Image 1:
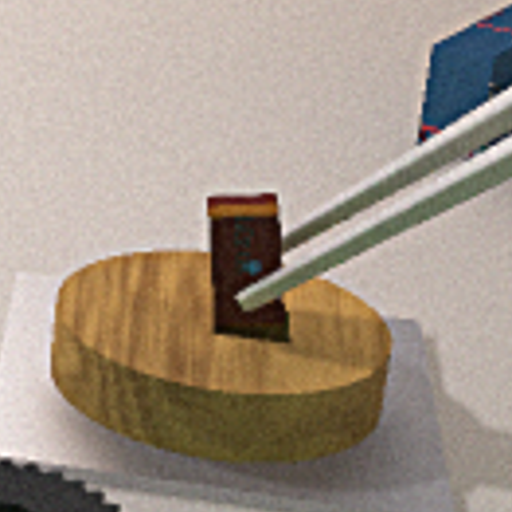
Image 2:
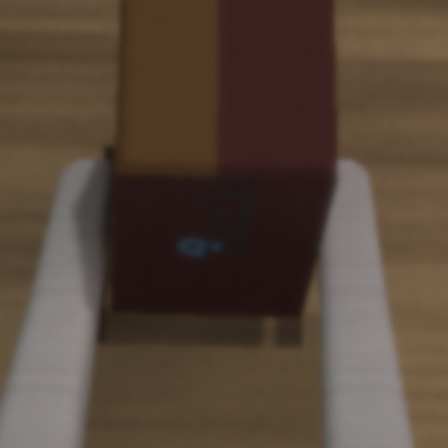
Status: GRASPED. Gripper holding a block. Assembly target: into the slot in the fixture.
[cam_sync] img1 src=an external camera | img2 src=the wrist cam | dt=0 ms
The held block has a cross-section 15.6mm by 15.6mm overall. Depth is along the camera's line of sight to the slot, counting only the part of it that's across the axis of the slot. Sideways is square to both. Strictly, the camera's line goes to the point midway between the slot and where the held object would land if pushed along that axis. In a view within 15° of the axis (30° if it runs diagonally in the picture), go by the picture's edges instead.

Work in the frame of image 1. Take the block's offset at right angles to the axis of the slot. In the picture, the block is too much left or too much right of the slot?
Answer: Too much left
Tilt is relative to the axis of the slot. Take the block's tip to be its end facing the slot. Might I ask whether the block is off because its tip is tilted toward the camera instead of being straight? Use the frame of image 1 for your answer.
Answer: Yes
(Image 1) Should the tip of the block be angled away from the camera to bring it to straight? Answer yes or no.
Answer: yes
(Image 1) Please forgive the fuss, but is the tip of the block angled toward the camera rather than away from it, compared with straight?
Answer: Yes
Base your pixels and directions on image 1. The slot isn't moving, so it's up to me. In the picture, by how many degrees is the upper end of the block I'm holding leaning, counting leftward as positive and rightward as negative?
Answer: 9°
